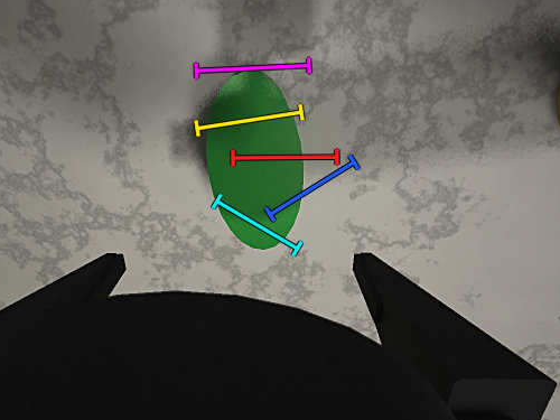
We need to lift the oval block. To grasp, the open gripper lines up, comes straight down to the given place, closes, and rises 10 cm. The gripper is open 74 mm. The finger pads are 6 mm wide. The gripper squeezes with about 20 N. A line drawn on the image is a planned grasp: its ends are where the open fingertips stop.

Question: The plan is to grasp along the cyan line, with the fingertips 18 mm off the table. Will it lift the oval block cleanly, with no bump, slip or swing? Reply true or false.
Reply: false
